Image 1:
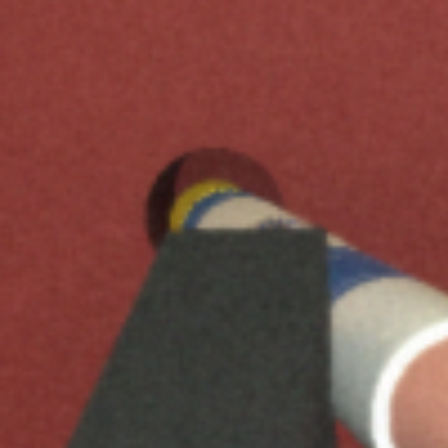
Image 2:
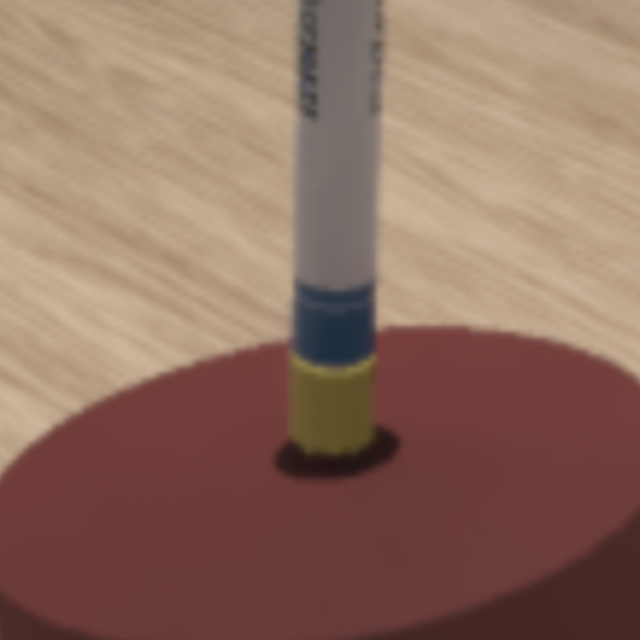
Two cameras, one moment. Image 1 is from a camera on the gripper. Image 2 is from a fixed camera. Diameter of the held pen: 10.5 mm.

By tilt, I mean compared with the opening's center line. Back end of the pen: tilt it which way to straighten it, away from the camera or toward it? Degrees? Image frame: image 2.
Away from the camera, 6°
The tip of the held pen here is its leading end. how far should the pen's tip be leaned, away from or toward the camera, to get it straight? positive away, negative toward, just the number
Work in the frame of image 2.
-6°
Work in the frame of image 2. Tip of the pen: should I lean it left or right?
Right.
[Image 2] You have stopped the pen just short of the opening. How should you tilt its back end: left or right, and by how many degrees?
Left, 10°
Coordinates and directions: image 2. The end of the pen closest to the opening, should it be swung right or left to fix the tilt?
It should be swung right.
